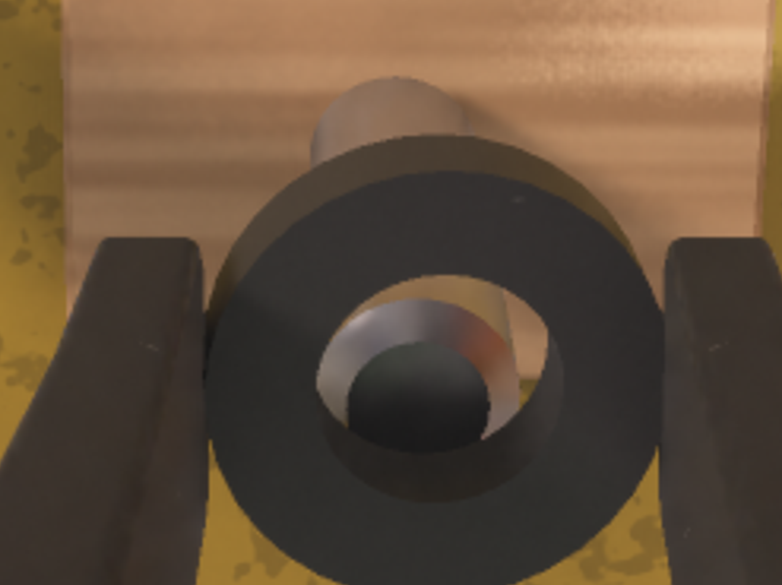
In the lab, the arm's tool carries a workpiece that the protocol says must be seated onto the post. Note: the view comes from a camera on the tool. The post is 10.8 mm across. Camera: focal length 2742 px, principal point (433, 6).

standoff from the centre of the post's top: 0.19 cm
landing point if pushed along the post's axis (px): (426, 328)
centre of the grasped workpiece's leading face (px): (428, 344)
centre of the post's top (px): (418, 408)

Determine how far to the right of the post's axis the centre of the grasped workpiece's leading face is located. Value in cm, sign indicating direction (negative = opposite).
0.09

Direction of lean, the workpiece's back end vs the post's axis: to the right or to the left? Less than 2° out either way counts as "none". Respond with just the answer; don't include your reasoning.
right

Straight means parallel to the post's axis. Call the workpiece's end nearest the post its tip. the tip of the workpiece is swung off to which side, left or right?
left

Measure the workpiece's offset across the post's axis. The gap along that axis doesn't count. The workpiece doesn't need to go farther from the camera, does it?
Yes, it does.

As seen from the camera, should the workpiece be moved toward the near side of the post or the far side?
far
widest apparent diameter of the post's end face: 144 px
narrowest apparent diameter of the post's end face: 130 px
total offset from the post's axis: 0.45 cm
